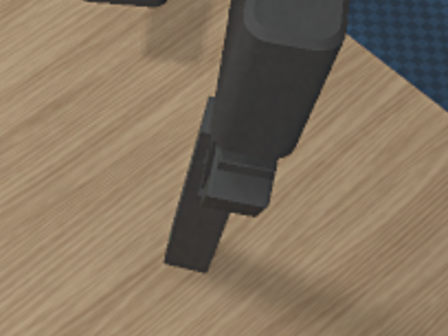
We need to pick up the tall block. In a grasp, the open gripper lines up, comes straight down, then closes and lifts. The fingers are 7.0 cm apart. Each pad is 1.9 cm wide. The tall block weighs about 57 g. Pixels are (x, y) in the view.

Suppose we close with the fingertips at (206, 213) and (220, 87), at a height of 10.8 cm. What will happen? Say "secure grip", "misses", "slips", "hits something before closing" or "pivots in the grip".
secure grip
